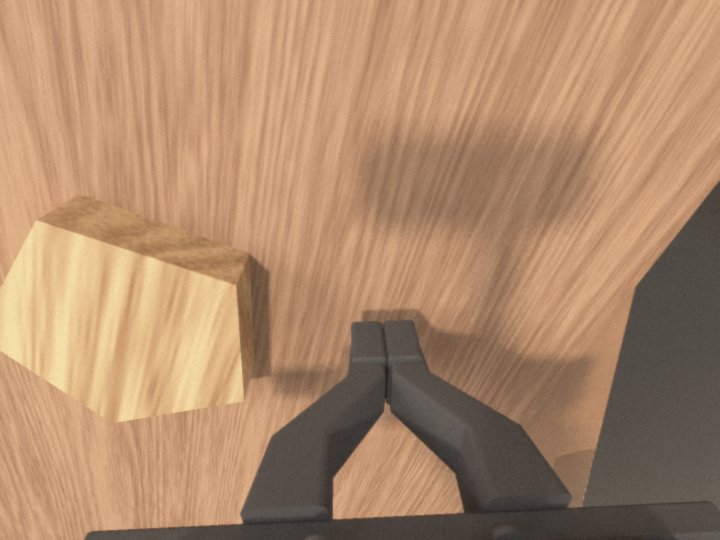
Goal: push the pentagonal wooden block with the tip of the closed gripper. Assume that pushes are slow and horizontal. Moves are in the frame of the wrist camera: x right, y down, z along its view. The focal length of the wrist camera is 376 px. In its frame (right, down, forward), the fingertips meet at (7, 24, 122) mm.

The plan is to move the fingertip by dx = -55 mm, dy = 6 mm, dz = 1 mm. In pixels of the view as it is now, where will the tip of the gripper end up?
(213, 361)

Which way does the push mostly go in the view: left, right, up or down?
left

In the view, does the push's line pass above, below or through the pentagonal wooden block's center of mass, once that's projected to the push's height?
Below it

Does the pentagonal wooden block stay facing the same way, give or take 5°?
No.
